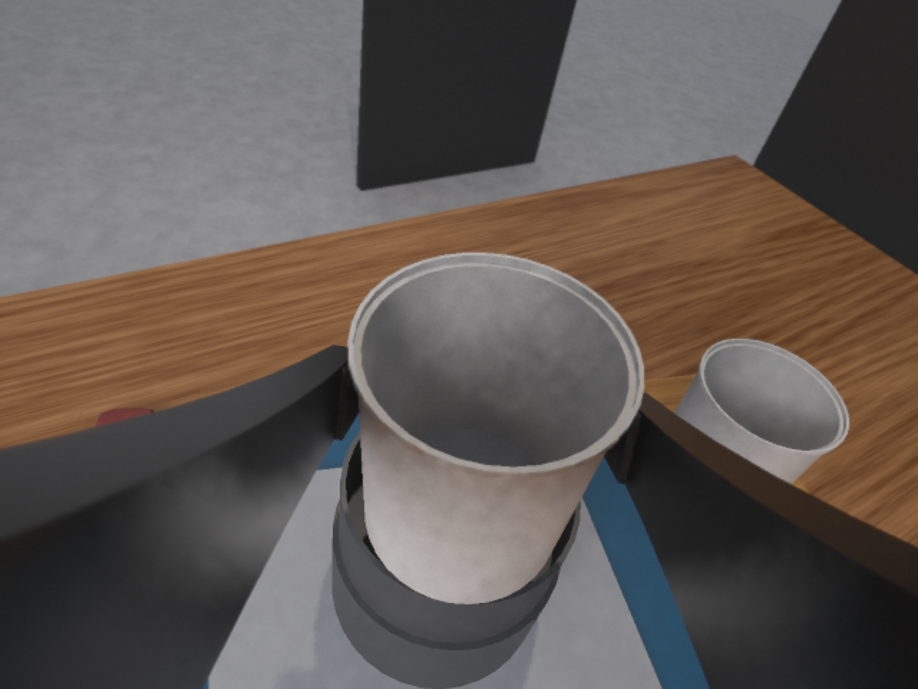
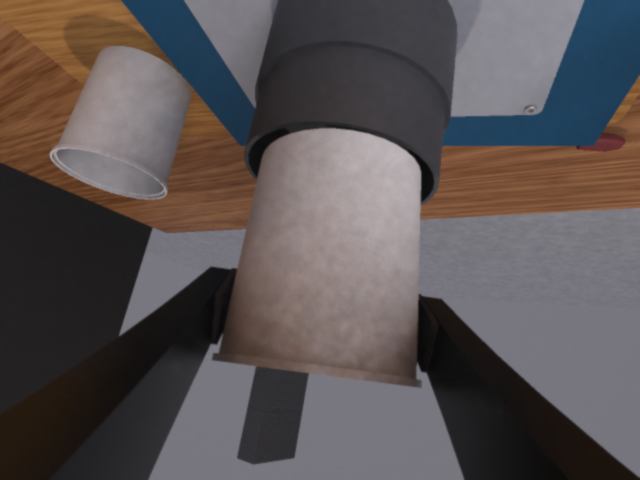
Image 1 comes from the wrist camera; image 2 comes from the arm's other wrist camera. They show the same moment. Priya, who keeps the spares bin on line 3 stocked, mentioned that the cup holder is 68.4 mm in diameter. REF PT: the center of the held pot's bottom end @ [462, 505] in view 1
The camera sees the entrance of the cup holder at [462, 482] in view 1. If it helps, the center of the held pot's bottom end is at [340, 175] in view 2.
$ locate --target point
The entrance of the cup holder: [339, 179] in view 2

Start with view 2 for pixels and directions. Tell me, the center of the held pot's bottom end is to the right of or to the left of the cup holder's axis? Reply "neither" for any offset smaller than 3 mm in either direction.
neither
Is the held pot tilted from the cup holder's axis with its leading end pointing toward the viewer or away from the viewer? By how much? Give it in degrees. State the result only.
Away, 1.2°
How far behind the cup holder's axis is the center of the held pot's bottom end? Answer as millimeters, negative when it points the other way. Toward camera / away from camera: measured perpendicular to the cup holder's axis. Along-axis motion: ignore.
-9.5
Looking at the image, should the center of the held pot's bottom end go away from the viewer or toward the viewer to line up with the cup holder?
Away
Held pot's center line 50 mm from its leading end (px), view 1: [487, 393]
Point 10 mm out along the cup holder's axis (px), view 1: [468, 463]
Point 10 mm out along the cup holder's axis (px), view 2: [334, 203]
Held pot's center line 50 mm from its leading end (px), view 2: [322, 319]
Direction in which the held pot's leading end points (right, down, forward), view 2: [0.12, -0.94, 0.32]
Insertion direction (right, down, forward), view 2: [0.17, -0.94, 0.30]
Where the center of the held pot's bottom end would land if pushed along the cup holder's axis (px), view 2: [341, 167]
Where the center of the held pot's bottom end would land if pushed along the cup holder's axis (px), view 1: [460, 511]
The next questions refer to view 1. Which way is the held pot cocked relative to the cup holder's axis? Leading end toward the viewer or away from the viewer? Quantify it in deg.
Away, 1.7°
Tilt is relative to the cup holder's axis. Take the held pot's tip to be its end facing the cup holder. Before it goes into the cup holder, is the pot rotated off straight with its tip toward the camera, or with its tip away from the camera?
It's rotated with its tip away from the camera.
